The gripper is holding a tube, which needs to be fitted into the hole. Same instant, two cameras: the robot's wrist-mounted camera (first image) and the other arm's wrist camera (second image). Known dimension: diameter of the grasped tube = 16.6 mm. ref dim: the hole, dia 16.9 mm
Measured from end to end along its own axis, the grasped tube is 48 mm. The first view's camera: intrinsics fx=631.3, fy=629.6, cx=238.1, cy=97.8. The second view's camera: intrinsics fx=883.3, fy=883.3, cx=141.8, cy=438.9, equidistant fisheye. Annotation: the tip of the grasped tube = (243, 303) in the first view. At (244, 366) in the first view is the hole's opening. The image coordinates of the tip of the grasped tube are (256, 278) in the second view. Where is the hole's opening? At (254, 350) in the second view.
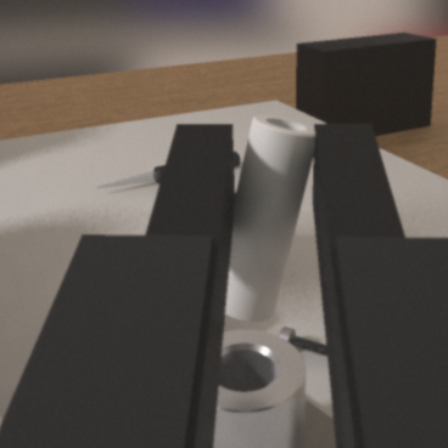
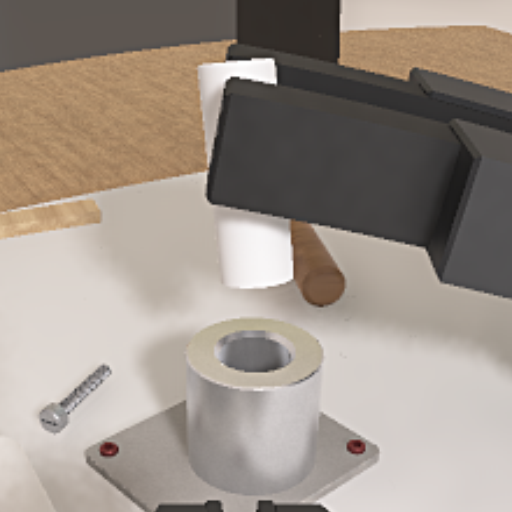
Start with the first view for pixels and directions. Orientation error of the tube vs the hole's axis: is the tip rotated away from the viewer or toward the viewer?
Toward

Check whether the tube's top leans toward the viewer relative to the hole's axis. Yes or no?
No

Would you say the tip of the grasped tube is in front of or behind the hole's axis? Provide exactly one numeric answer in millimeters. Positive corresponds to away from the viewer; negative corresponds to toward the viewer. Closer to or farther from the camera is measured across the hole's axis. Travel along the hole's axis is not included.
-0.1

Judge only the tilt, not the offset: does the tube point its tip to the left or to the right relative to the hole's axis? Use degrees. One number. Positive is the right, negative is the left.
-13

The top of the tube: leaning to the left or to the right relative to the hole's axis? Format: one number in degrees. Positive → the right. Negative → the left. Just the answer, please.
13
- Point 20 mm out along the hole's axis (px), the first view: (243, 299)
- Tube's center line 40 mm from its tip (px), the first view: (278, 157)
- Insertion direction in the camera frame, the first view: [0.01, 0.97, 0.26]
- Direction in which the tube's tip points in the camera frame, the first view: [-0.21, 0.96, 0.17]
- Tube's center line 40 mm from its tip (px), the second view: (239, 100)
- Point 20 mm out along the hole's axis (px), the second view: (256, 274)
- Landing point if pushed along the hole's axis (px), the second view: (255, 350)
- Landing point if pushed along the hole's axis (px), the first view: (244, 366)
